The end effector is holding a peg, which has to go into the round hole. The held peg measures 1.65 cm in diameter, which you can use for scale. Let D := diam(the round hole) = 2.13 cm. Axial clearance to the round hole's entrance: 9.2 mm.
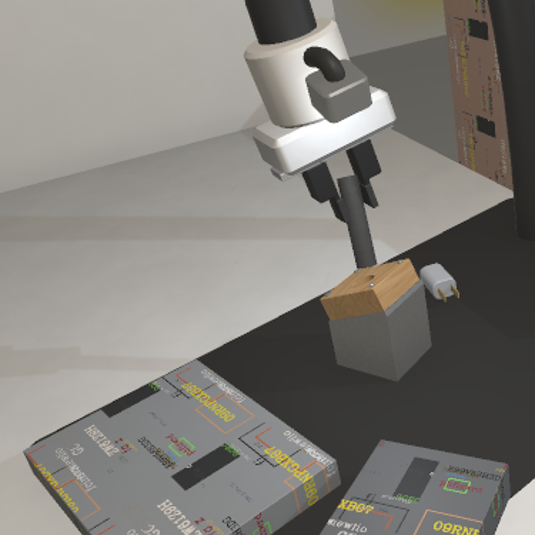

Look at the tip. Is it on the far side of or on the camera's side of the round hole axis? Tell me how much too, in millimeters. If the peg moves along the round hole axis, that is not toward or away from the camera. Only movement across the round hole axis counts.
Can't tell exactly from this view: somewhere between 7 mm to the camera's side and 13 mm to the far side. A closer look or another angle would help.
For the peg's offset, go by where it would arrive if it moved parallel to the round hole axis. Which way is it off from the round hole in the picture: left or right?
Right
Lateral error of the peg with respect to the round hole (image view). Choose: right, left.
Right
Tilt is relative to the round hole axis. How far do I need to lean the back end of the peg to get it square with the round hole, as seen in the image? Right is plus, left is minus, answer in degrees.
-13°
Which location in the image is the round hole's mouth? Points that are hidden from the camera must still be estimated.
[362, 281]
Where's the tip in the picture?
[367, 266]
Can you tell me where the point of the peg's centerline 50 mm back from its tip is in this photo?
[353, 205]
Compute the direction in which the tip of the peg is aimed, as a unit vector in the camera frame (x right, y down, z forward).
[0.20, 0.96, 0.18]
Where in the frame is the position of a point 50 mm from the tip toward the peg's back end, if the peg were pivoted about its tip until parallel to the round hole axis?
[339, 210]
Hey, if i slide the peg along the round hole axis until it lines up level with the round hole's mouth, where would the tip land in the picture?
[372, 276]
